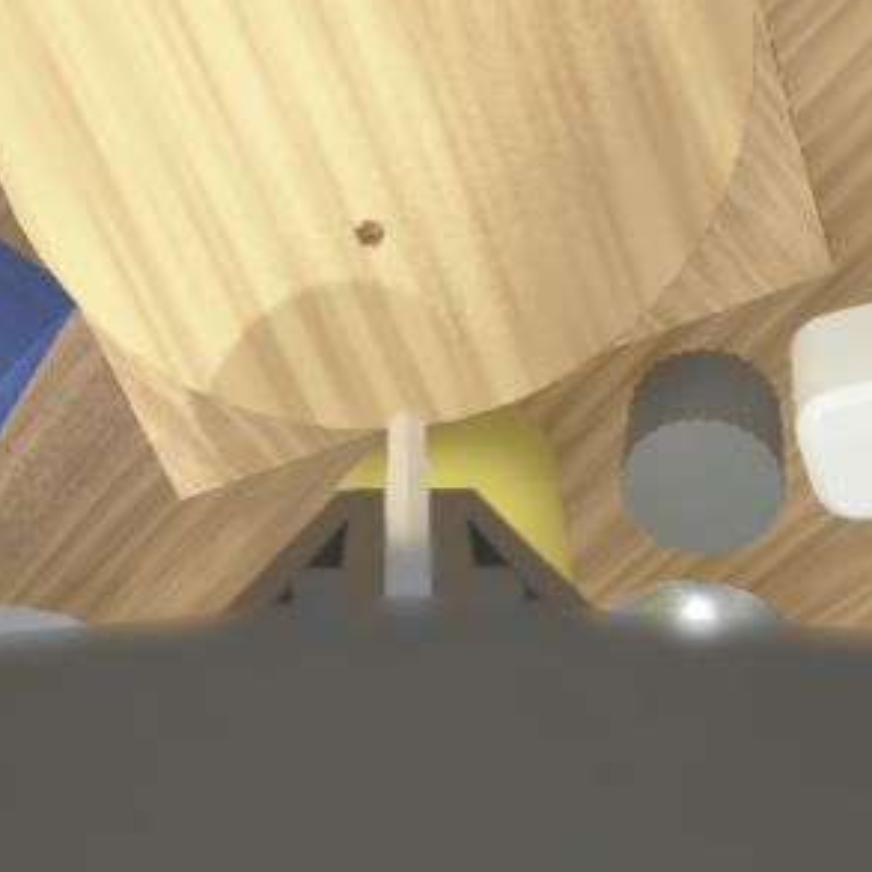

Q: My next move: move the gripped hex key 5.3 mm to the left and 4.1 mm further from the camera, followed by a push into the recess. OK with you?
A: No. Roll the gripped hex key 21° anticlockwise, as seen from its back end. Then make that move, and slide it straight in.
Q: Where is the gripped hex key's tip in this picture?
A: (406, 428)
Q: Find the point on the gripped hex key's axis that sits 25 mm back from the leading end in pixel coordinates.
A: (407, 557)
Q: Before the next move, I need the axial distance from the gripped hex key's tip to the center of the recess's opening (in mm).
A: 74.8 mm
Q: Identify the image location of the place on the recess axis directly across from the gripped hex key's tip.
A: (355, 461)
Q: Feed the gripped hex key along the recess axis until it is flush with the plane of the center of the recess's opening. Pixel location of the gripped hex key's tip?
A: (404, 209)
